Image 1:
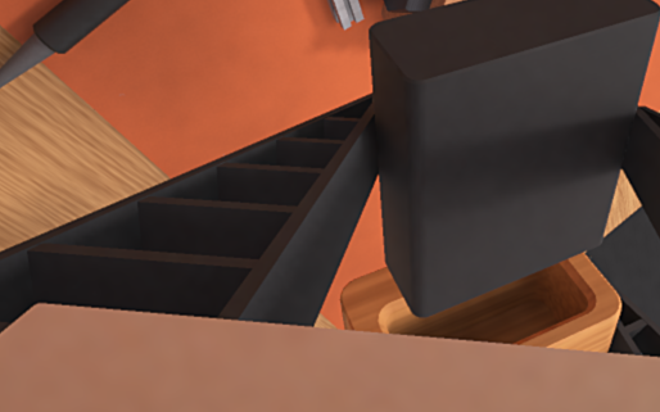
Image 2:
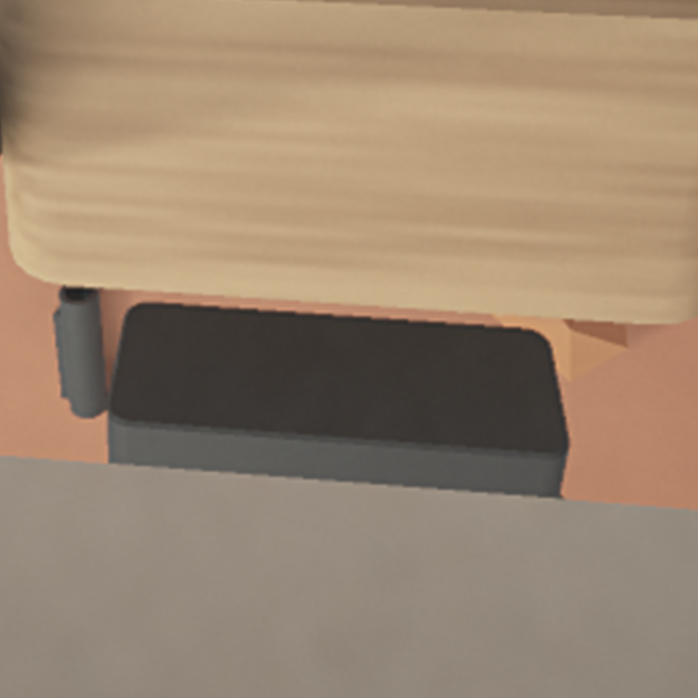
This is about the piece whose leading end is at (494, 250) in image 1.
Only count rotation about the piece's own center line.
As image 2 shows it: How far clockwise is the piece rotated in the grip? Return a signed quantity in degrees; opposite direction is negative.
+31
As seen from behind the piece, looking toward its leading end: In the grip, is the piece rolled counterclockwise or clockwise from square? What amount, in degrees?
counterclockwise, 31 deg
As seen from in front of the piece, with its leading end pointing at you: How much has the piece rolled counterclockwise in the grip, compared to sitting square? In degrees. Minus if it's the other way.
-31
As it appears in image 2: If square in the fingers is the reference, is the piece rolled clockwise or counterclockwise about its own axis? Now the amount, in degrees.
clockwise, 31 deg
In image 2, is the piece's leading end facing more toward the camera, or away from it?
toward
